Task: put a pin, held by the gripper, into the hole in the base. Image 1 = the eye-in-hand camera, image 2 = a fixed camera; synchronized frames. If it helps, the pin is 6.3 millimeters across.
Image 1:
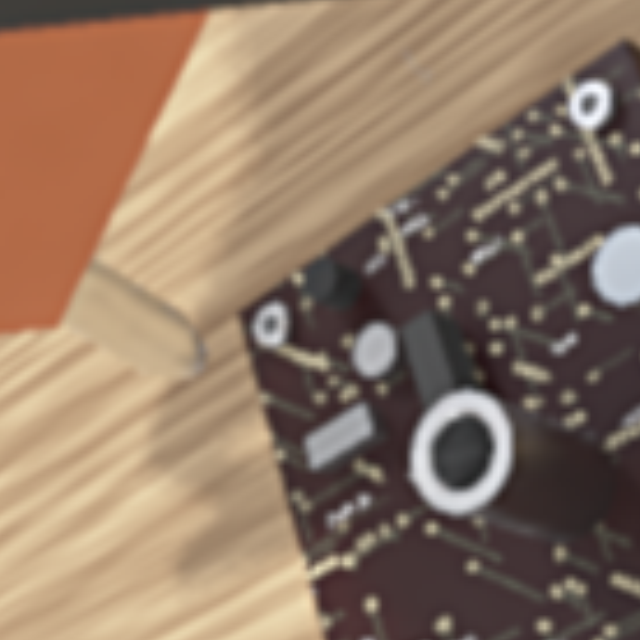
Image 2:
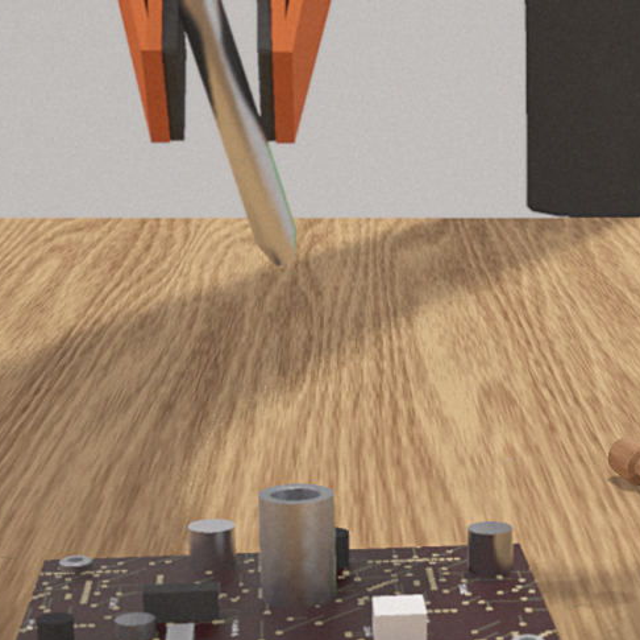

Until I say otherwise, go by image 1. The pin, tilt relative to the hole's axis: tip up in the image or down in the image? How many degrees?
12° down
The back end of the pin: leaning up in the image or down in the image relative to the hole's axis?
Up
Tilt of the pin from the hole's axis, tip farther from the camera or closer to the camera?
Closer
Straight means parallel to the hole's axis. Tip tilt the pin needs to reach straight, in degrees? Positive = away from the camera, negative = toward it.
+11°
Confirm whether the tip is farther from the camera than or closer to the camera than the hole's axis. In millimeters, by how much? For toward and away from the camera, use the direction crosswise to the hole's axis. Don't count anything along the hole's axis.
0 mm
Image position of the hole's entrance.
(461, 451)
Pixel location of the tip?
(194, 362)
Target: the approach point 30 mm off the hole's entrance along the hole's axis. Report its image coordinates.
(239, 382)
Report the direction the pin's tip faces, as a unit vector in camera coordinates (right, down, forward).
[0.78, 0.49, 0.38]
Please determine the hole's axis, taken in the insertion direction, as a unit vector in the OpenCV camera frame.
[0.78, 0.27, 0.57]
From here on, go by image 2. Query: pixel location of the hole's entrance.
(296, 493)
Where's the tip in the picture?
(284, 262)
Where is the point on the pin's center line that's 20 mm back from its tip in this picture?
(240, 129)
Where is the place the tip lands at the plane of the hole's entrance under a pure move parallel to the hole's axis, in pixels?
(291, 493)
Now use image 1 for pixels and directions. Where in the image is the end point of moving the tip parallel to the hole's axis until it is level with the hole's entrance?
(458, 446)
